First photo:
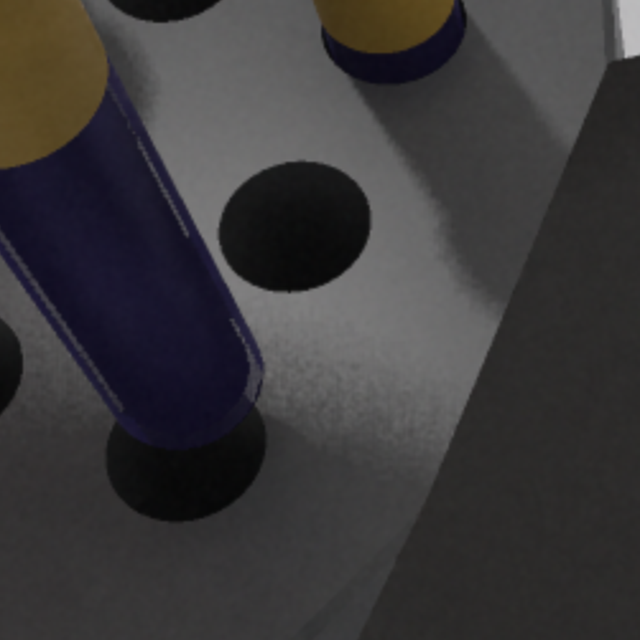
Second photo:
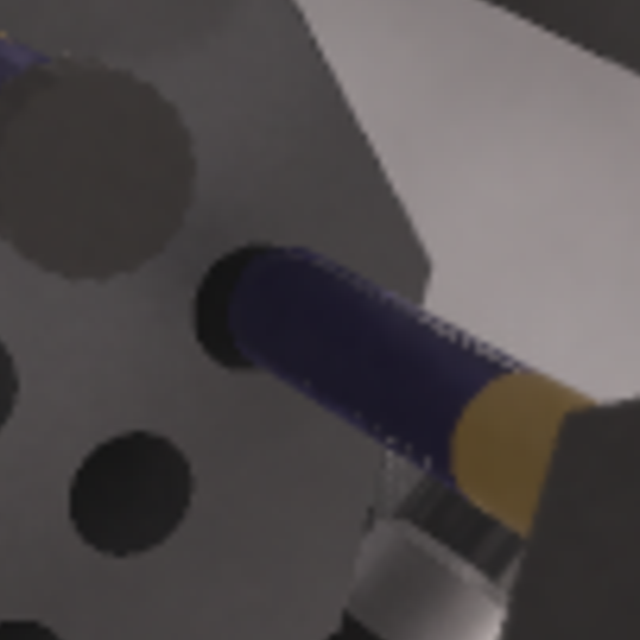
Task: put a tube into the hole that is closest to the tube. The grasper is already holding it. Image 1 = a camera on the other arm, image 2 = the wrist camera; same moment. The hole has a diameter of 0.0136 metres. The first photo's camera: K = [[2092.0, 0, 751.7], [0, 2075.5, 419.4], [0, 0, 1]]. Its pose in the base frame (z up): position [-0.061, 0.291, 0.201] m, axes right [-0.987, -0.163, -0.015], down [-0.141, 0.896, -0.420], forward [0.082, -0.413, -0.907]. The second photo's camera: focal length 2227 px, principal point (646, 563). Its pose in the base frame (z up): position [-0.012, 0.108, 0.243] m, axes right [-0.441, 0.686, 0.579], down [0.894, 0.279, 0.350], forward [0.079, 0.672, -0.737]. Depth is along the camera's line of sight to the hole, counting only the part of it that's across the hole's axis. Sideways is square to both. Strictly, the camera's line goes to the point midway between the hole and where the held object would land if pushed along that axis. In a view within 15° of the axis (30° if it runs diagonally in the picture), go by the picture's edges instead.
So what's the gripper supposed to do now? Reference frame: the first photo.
Move the tube 3 mm left. Then guide it straight in.
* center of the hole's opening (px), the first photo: (186, 448)
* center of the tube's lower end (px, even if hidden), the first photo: (188, 383)
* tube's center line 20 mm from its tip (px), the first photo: (116, 264)
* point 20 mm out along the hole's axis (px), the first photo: (117, 341)
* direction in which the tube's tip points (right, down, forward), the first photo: [0.02, 0.42, 0.91]
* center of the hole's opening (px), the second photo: (253, 308)
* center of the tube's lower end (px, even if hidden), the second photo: (281, 306)
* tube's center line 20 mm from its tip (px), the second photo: (380, 363)
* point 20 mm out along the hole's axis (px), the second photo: (346, 363)
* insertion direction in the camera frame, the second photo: [-0.58, -0.35, 0.74]
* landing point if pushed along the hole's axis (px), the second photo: (243, 283)
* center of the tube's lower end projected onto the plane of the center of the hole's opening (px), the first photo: (215, 427)
